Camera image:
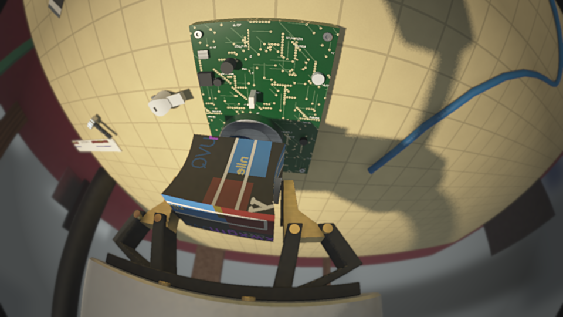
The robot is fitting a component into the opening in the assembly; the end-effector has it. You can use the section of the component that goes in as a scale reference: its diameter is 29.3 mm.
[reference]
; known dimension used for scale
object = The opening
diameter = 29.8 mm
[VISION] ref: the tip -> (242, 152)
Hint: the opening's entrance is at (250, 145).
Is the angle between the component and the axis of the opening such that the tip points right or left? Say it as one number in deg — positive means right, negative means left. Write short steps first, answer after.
Tip at (242, 152)
30 mm back along its center line: (229, 191)
If it were straight, that would be at (232, 193)
The difference has a component of 3.2 px left
At about 1.84 px/mm, that's 3.2 / 1.84 = 1.7 mm
Its rear end leans asin(1.7 / 30) = 3° that way, so its tip points right
=> 3

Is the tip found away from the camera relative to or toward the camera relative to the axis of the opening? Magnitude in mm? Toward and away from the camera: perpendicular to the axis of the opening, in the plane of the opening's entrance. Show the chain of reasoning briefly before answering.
Tip at (242, 152), opening at (250, 145)
Gap along the axis ≈ 12.7 mm
Pushed straight in, it lands at (245, 138)
Its miss has a component of 6.4 px toward the camera
Scale that way ≈ 1.0 px/mm
Offset = 6.4 / 1.0 = 6.4 mm
=> Toward, 6.4 mm

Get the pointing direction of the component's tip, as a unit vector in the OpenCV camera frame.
[0.11, -0.73, 0.67]

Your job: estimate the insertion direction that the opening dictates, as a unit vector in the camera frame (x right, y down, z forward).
[0.06, -0.76, 0.65]

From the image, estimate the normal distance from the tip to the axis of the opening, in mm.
7.7 mm
